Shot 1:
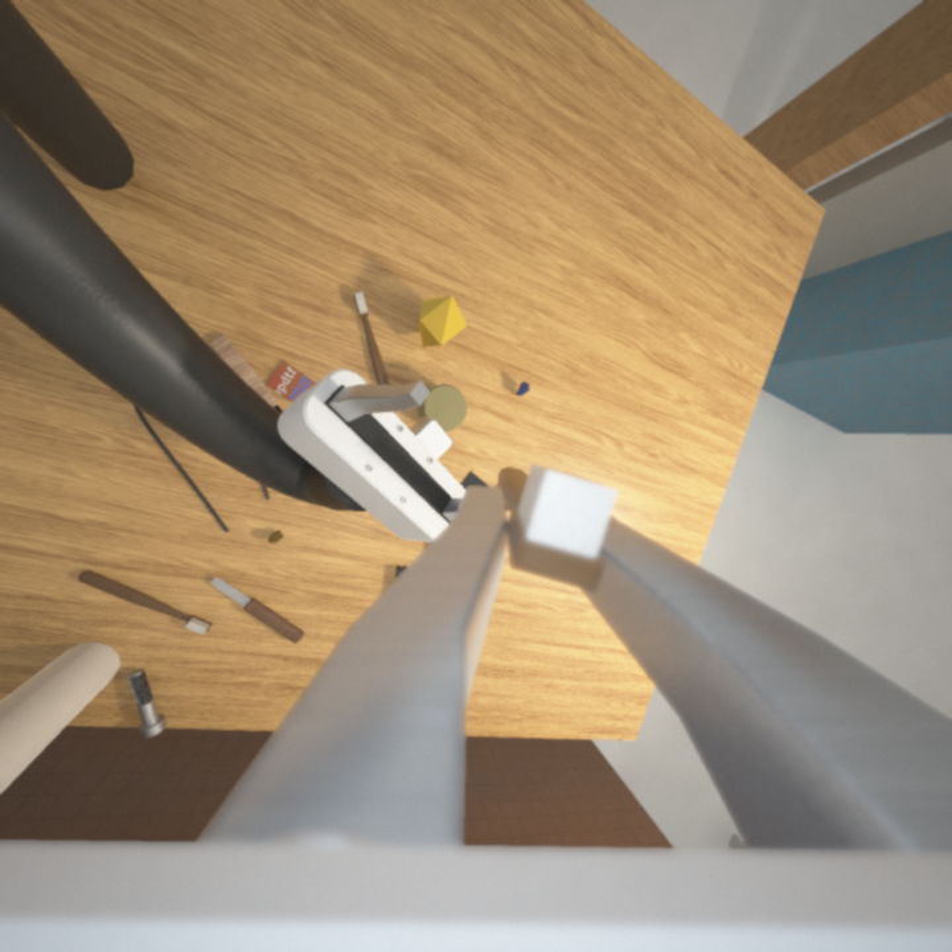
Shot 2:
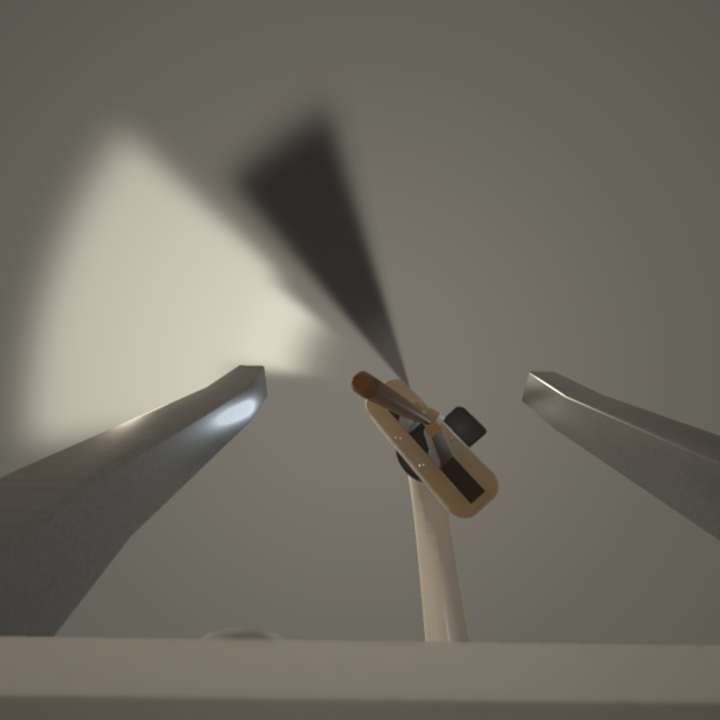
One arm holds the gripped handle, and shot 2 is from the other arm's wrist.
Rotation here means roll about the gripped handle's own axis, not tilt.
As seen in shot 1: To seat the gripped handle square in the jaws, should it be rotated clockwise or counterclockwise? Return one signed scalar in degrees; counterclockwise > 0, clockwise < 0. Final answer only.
14

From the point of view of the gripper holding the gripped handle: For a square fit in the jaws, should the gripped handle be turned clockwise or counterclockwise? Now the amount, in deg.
Counterclockwise, 14°

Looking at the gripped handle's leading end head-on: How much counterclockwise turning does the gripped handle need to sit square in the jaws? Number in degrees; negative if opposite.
-14

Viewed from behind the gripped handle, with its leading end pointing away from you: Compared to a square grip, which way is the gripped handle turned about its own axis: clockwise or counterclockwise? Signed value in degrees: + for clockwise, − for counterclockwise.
14
